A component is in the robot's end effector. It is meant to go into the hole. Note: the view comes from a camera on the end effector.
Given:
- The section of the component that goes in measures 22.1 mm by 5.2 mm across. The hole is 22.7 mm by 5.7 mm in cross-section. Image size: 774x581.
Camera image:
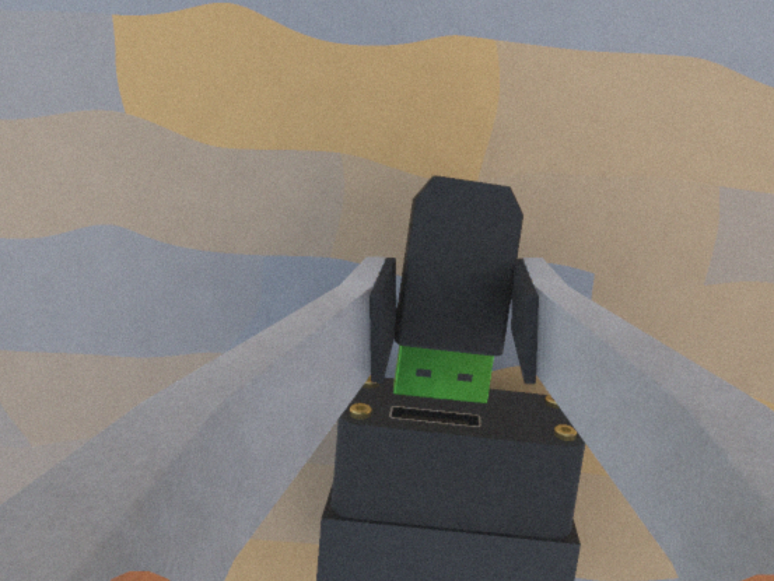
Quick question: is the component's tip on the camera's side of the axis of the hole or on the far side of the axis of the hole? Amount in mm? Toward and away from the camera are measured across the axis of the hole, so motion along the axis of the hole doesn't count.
camera's side, 13 mm
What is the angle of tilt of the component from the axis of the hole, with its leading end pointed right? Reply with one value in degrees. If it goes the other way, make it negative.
-1.6
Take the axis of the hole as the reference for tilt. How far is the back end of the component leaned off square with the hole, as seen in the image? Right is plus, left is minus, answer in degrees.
1.6°
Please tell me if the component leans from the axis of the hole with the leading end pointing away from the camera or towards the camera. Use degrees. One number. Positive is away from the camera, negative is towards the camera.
-8.9
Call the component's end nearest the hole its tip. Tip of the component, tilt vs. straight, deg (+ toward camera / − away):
8.9°
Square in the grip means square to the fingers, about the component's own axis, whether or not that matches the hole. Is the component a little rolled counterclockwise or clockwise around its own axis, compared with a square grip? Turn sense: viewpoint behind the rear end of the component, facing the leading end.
counterclockwise
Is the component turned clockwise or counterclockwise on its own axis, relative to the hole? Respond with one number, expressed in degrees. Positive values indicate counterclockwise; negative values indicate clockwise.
6.6
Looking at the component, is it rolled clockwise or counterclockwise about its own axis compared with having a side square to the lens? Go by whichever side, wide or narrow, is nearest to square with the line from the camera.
counterclockwise
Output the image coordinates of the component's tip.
[439, 395]
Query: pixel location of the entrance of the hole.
[435, 416]
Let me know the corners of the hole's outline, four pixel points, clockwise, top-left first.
[393, 406], [478, 415], [479, 426], [390, 417]
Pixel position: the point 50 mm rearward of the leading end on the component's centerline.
[470, 185]
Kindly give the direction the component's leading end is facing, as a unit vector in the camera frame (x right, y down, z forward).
[-0.14, 0.99, 0.04]
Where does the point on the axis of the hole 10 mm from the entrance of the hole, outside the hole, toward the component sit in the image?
[439, 380]
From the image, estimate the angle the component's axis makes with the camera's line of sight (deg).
73.3°
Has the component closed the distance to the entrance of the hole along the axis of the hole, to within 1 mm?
no
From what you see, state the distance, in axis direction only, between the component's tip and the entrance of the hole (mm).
12 mm
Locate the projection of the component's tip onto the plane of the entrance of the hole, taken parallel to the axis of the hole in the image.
[434, 441]
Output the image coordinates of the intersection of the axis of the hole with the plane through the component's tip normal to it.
[440, 373]
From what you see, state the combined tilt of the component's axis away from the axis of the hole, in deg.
9.1°
